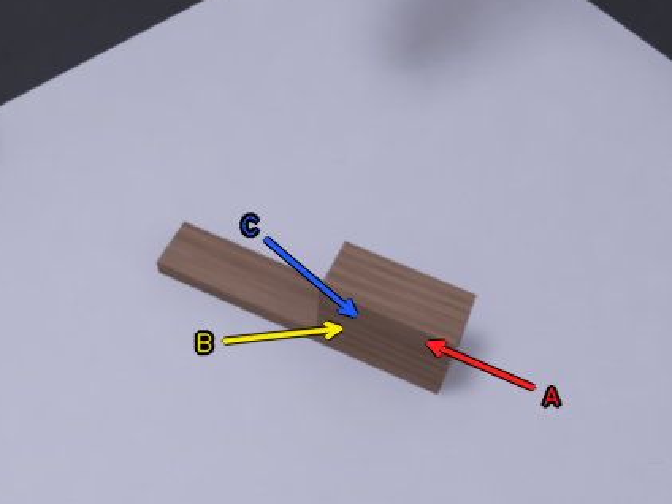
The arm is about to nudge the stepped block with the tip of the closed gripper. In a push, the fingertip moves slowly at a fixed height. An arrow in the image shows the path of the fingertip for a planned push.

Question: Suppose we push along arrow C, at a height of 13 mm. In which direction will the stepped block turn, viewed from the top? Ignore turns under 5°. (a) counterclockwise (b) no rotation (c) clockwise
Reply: b
